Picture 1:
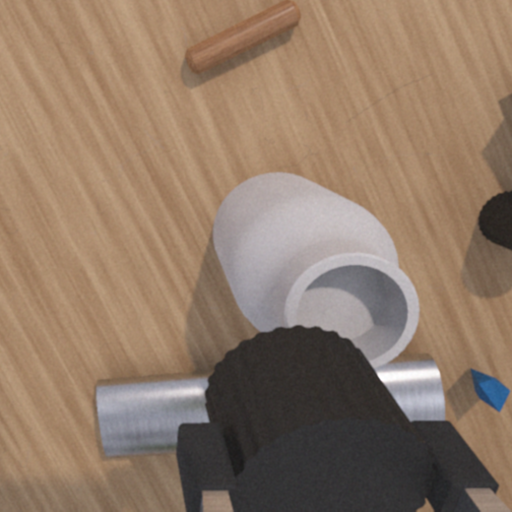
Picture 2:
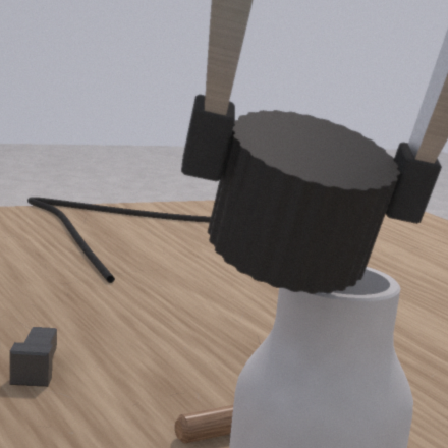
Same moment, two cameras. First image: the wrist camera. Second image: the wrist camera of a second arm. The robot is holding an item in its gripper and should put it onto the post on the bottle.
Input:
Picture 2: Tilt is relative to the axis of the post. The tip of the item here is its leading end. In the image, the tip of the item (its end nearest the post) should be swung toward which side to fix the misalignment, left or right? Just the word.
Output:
right

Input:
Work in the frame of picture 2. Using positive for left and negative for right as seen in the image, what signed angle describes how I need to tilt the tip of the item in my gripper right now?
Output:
-9°

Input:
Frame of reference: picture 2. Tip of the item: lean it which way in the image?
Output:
Right

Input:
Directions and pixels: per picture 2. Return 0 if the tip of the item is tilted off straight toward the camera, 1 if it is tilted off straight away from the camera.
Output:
1

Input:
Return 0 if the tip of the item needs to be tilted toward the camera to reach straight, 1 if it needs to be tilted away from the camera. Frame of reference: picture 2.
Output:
0

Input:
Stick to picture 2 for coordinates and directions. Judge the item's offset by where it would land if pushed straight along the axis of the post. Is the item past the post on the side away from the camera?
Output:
No

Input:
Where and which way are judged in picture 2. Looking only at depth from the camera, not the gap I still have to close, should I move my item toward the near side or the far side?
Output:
Toward the far side.

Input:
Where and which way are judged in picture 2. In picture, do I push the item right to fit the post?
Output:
Yes

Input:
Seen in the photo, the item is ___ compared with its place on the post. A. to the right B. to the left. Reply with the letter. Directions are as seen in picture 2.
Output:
B

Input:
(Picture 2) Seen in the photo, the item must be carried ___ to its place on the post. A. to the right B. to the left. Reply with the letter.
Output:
A
